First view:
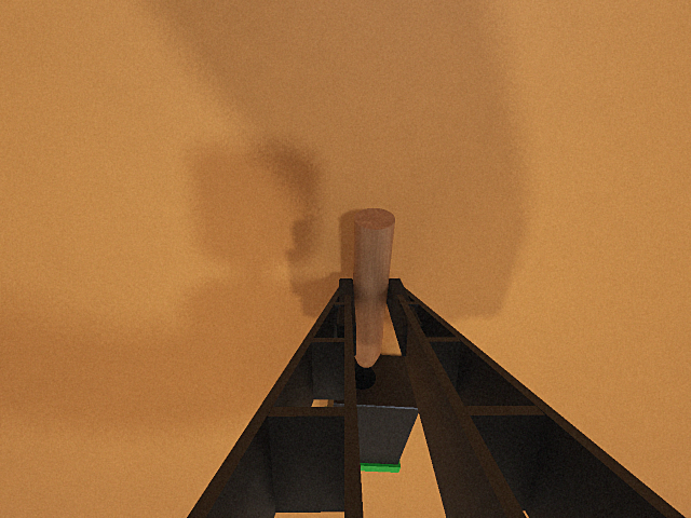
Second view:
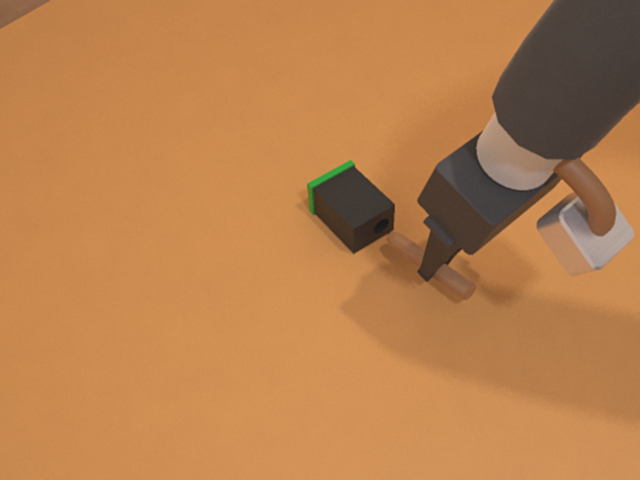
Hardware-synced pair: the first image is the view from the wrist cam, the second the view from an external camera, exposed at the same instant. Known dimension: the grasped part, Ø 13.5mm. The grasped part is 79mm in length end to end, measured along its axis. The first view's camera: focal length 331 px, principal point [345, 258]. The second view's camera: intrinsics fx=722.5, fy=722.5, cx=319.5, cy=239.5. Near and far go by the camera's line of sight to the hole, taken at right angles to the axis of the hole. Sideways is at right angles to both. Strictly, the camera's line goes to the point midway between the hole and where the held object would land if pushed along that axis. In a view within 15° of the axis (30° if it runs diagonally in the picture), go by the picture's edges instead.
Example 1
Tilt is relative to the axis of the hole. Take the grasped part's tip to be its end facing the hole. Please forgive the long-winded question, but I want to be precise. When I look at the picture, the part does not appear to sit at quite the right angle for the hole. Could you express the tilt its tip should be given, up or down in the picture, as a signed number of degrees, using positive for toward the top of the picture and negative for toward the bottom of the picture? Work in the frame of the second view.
+7.9°

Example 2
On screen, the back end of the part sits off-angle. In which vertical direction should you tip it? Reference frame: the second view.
Down

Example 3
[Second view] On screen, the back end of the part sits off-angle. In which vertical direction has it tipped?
Up
